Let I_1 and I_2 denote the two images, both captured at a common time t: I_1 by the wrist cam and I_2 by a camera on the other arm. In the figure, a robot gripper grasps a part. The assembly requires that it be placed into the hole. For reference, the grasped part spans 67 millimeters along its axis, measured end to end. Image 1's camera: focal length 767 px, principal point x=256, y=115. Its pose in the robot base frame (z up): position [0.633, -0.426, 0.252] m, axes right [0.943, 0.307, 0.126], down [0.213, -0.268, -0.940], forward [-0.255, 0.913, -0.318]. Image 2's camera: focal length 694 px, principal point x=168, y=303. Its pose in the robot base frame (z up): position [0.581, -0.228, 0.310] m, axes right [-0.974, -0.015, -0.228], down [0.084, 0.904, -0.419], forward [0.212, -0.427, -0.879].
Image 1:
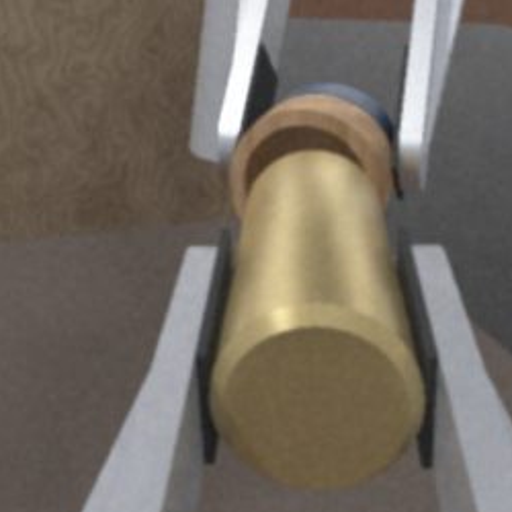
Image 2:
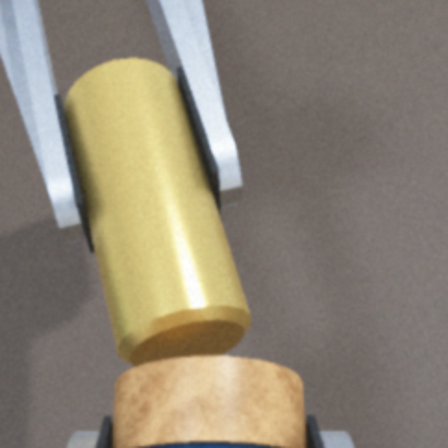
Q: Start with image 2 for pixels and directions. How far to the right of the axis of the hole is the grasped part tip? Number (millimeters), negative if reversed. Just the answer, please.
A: -4
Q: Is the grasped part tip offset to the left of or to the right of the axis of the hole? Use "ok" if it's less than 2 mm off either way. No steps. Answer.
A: Left
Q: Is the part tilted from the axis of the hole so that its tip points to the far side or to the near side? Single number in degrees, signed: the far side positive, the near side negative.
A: -1.0
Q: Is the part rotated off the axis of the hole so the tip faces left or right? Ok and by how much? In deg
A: Right, 13.9°
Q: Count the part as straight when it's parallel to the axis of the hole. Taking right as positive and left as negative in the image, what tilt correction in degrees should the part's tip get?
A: -13.9°
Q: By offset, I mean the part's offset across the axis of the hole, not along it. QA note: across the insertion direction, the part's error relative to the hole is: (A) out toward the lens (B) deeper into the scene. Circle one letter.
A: B
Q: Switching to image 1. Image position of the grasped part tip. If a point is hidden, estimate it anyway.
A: x=313, y=211
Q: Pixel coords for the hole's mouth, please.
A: x=304, y=187
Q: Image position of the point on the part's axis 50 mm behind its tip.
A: x=315, y=339
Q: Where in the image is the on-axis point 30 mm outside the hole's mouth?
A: x=265, y=240
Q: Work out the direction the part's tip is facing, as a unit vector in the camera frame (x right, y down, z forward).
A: [0.07, -0.26, 0.96]
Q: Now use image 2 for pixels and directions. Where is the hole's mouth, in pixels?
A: x=207, y=387
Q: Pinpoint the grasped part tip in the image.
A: x=187, y=346
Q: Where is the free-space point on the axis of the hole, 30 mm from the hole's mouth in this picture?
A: x=206, y=249
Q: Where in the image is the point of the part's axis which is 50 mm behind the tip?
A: x=135, y=150
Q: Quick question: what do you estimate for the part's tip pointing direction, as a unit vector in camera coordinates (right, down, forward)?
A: [0.23, 0.88, -0.42]
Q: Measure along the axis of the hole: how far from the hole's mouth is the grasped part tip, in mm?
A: 9 mm
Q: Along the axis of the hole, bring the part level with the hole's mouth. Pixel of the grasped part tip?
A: x=187, y=390
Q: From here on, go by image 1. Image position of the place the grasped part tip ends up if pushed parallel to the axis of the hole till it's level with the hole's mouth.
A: x=322, y=196
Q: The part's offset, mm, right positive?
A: 4 mm
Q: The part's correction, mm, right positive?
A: -4 mm
